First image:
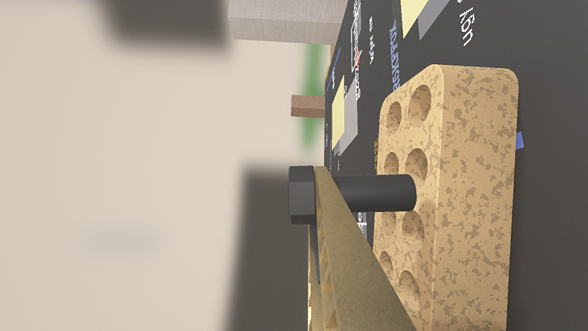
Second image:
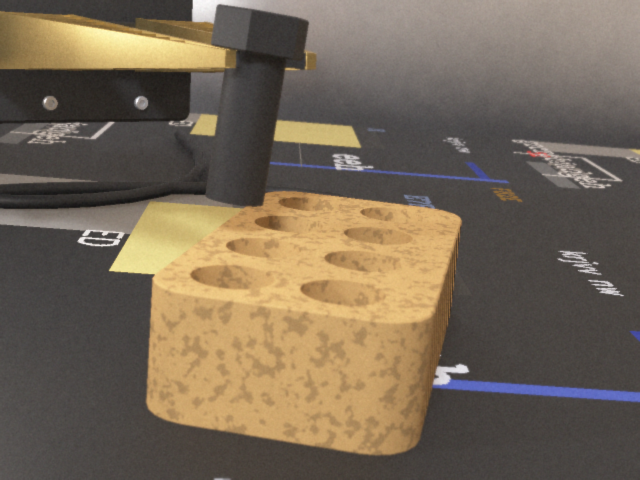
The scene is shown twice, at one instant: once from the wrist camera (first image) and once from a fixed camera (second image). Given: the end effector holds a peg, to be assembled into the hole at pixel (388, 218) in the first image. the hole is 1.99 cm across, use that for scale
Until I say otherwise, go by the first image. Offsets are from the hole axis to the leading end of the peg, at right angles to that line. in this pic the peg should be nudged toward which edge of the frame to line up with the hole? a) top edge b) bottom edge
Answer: b
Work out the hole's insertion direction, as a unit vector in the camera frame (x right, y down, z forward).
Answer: [1.00, 0.05, 0.02]
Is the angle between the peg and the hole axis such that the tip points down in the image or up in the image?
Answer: Up
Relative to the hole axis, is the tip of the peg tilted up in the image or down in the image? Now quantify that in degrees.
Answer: Up, 3.9°
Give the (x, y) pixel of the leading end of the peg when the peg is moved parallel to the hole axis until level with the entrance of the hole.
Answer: [428, 193]
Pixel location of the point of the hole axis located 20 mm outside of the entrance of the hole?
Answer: [355, 217]
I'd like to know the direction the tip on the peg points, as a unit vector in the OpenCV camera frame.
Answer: [1.00, -0.03, -0.05]
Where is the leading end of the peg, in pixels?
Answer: [407, 192]
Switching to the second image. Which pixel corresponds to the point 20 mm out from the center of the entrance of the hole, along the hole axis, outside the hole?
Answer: [385, 166]
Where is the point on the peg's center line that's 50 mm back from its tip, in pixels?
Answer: [263, 15]
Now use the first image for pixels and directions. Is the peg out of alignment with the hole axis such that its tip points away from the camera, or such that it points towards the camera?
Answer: Towards
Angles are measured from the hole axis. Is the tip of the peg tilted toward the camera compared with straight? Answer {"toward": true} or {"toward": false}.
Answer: {"toward": true}
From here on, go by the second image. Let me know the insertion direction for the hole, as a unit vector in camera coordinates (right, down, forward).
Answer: [-0.09, 0.97, 0.24]
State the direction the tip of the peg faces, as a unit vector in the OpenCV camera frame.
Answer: [-0.17, 0.97, 0.18]
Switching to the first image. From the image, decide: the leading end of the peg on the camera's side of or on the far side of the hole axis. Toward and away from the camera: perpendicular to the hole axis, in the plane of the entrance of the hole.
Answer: Camera's side
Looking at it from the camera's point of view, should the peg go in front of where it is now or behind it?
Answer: behind
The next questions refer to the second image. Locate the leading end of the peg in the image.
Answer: [234, 200]
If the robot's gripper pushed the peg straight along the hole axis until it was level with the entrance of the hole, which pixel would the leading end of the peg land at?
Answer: [232, 233]
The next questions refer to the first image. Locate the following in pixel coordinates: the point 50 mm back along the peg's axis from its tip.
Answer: [291, 195]
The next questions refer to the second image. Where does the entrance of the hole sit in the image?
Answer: [378, 235]
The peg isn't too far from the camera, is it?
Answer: No, it isn't.
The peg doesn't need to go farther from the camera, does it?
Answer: Yes, it does.
